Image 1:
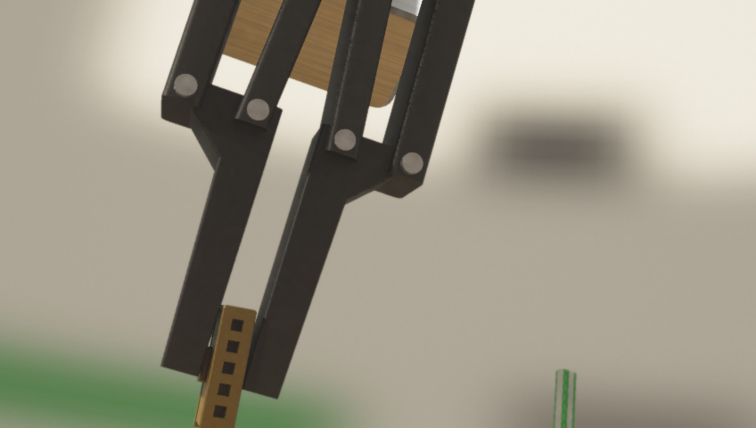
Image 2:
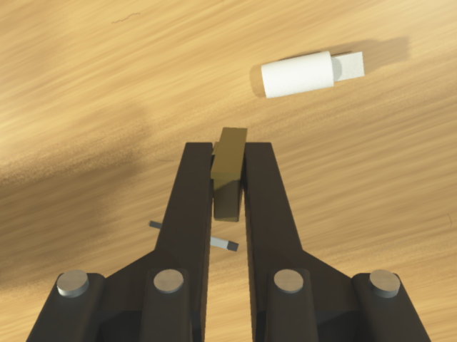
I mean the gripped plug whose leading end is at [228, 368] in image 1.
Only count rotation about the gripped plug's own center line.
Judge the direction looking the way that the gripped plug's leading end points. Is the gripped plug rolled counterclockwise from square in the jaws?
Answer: No

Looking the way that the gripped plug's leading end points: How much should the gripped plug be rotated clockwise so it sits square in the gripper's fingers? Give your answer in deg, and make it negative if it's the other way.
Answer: -6

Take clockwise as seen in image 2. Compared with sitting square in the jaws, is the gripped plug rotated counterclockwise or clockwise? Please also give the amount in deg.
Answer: Clockwise, 6°
